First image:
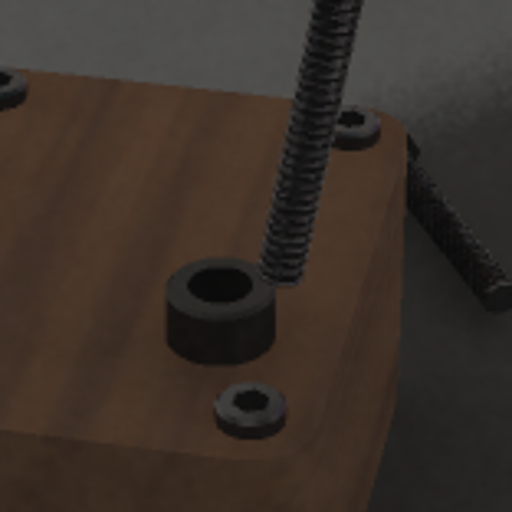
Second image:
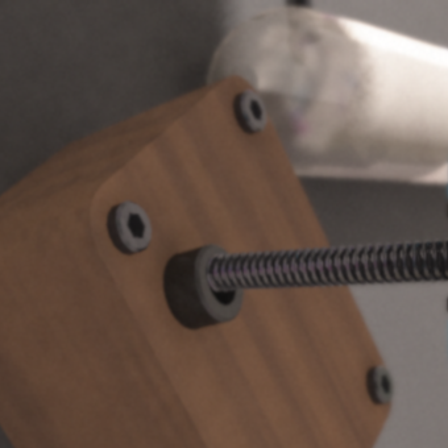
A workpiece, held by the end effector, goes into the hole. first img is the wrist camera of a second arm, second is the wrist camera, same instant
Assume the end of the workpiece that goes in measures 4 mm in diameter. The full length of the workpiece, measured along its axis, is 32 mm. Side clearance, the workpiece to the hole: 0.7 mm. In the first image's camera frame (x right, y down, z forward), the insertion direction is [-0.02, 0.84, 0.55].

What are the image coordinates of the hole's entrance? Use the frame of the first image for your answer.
(220, 284)
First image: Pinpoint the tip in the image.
(279, 276)
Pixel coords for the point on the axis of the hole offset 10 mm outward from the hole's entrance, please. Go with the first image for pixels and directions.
(220, 182)
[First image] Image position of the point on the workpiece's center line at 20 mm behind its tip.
(326, 54)
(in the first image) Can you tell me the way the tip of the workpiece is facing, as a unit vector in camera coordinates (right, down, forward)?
[-0.20, 0.86, 0.46]
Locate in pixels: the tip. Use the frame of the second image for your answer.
(216, 272)
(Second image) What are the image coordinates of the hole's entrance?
(222, 282)
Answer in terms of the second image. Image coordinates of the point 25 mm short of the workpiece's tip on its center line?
(432, 261)
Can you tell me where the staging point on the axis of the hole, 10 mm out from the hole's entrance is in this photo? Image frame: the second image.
(296, 262)
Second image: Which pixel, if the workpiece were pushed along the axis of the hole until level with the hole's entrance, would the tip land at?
(186, 280)
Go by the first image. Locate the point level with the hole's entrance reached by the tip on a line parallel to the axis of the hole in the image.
(278, 316)
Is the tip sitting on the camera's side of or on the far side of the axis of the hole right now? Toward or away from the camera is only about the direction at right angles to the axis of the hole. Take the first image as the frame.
camera's side
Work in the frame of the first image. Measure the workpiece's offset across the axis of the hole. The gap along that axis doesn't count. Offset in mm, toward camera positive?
4.6 mm
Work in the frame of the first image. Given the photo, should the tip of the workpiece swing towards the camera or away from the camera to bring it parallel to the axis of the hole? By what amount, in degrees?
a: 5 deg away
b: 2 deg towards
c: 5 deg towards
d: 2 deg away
a
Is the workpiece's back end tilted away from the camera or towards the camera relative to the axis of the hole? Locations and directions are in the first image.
away
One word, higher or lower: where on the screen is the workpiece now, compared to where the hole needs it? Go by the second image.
higher
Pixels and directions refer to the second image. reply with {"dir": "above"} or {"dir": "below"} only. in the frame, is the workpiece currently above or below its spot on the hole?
{"dir": "above"}
